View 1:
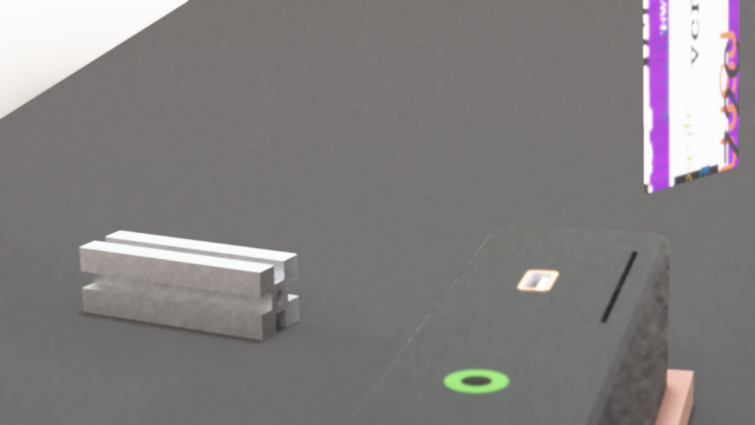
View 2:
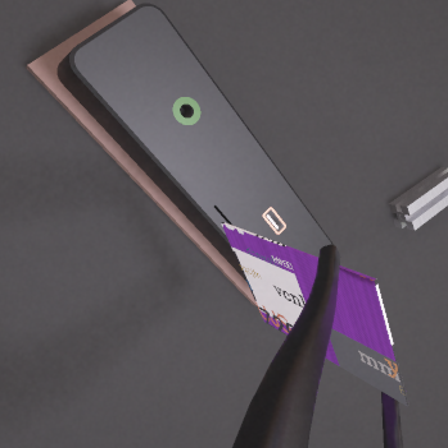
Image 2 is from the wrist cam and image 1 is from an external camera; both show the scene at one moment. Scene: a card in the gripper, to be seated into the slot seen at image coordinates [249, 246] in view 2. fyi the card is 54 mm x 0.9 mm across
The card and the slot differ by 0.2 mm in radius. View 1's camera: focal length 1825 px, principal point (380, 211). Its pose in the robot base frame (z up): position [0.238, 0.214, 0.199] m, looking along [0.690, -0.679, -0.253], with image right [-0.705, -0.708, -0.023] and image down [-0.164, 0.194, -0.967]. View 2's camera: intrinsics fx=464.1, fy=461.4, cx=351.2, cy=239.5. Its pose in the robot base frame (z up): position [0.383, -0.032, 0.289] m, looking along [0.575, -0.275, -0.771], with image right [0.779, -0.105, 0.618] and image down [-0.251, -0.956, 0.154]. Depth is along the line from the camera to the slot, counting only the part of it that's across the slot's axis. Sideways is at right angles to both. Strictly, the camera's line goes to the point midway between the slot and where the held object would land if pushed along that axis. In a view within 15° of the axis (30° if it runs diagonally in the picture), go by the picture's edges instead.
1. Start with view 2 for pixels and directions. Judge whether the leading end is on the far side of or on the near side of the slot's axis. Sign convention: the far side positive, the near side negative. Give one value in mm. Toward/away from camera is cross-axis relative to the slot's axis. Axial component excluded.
-10.0
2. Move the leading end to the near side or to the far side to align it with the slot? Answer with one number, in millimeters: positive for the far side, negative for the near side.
10.0
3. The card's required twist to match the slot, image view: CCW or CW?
CCW
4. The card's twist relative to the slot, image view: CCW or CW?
CW
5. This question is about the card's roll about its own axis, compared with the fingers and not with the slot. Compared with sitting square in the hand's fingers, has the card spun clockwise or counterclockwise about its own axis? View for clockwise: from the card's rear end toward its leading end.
Clockwise
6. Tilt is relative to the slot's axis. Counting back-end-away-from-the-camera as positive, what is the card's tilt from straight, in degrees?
7 degrees
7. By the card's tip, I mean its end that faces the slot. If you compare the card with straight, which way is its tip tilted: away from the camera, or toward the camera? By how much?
Toward the camera, 7 degrees
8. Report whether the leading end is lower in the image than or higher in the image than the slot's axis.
Lower
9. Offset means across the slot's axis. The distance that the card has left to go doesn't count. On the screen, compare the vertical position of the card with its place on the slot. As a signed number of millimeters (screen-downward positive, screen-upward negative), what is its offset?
+13.2 mm
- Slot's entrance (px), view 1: (620, 284)
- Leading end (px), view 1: (694, 179)
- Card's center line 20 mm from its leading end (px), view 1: (694, 84)
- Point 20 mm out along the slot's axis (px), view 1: (621, 196)
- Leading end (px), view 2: (244, 275)
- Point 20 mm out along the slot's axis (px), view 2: (269, 253)
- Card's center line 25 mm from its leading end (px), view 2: (278, 291)
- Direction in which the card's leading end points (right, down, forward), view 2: [-0.69, -0.21, 0.69]
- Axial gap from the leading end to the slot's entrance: 25.5 mm
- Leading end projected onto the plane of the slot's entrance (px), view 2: (221, 263)
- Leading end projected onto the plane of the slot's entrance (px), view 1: (692, 294)
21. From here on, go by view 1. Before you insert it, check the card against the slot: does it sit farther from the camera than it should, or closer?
Closer
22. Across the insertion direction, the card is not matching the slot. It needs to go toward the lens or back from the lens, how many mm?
Back from the lens, 5.8 mm.
